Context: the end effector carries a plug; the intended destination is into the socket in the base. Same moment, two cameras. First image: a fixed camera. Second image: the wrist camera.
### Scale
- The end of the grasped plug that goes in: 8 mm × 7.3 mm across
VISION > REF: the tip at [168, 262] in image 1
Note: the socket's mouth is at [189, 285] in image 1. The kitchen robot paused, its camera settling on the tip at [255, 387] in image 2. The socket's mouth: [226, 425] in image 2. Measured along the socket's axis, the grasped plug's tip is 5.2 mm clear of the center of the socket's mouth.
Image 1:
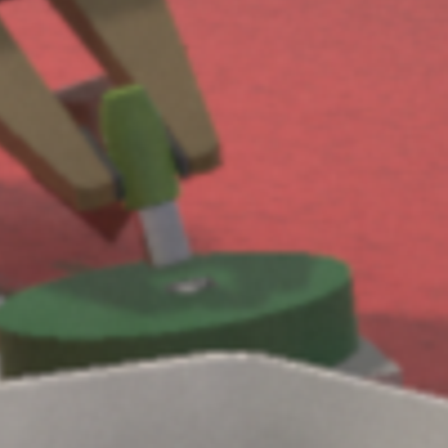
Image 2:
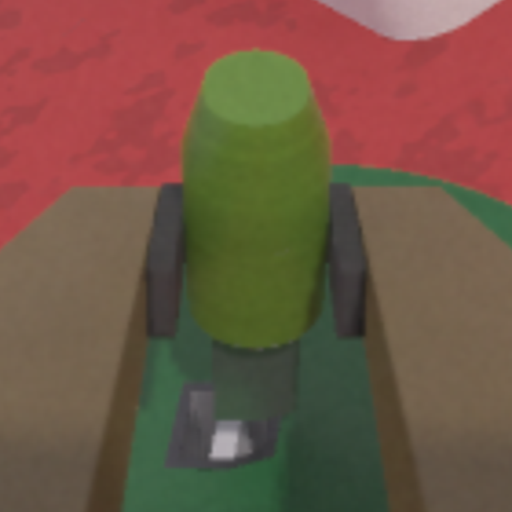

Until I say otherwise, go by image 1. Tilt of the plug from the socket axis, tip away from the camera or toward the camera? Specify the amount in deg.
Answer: Toward, 2°

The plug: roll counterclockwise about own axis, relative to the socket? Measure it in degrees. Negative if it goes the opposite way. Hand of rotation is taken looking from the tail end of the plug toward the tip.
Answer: 7

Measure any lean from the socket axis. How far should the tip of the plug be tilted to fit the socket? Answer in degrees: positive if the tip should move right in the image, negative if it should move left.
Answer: -8°

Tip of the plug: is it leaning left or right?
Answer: Right.
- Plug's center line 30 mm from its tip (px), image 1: [128, 113]
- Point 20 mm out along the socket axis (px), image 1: [176, 184]
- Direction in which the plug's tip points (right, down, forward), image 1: [0.26, 0.95, 0.18]
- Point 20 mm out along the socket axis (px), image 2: [195, 262]
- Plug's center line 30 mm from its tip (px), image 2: [255, 132]
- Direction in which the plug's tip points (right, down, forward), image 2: [0.00, 0.72, 0.70]
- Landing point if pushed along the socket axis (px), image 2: [262, 426]
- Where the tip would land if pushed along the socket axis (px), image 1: [172, 288]
